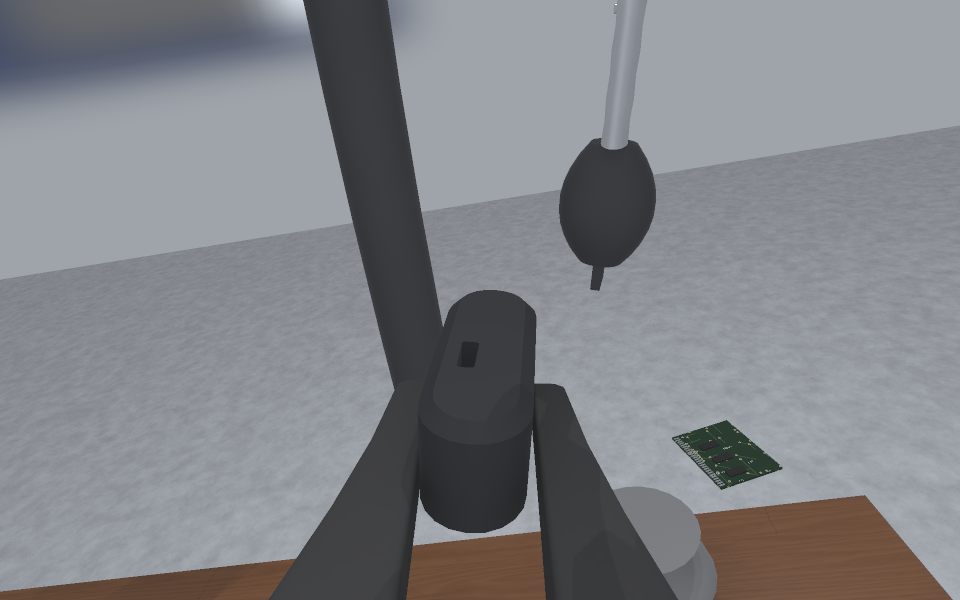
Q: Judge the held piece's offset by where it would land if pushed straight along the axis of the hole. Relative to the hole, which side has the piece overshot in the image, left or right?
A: Right

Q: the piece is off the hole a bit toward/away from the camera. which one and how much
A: away, 26.2 mm

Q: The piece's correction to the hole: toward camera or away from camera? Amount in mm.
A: Toward camera, 26.2 mm.

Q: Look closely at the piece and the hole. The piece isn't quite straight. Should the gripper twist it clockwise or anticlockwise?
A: anticlockwise
